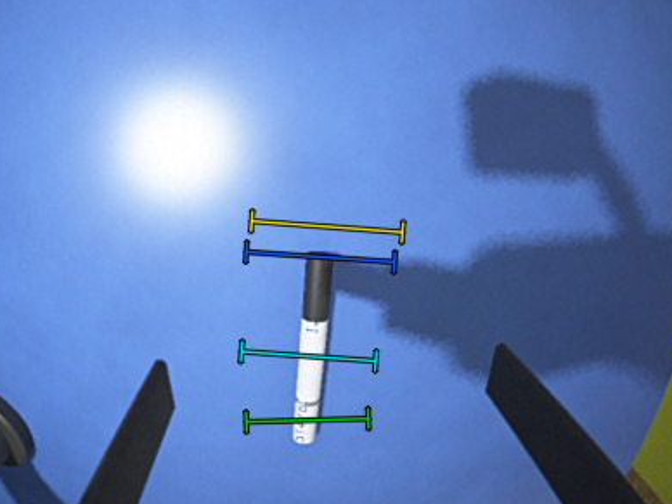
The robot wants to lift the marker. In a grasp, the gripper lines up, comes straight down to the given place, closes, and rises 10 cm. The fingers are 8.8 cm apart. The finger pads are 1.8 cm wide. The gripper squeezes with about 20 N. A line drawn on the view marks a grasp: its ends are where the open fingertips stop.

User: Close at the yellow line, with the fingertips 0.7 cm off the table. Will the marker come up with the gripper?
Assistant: No
